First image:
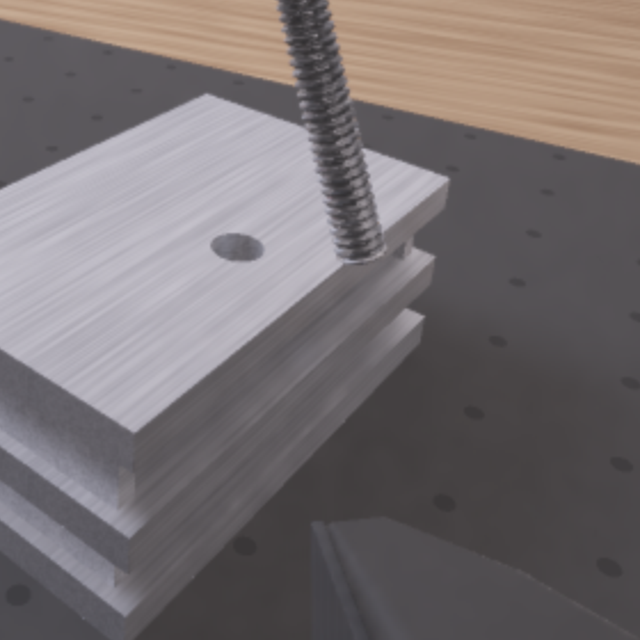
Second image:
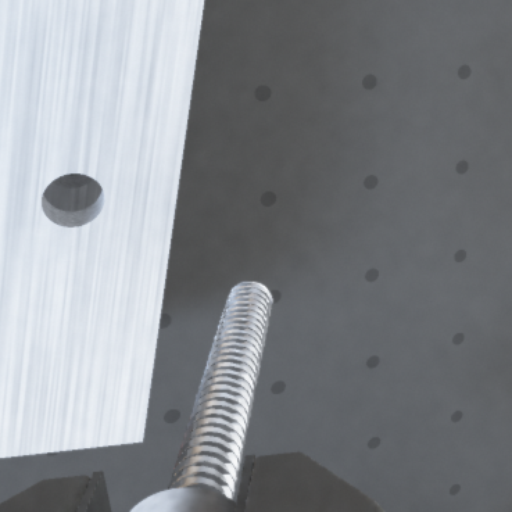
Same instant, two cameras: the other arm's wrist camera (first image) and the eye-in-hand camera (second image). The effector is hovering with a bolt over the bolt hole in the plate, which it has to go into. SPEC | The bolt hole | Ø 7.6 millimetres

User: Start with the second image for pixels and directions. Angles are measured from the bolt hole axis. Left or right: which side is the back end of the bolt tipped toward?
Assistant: Left

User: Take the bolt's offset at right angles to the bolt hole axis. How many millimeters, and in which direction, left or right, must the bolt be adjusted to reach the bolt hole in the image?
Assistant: 17.9 mm, left

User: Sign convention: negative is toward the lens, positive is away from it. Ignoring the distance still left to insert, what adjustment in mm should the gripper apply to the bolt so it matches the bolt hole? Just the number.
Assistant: -15.5

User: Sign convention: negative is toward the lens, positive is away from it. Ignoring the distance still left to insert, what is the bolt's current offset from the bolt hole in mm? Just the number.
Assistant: 15.5

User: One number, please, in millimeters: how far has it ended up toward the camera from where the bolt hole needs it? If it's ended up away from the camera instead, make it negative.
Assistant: -15.5 mm
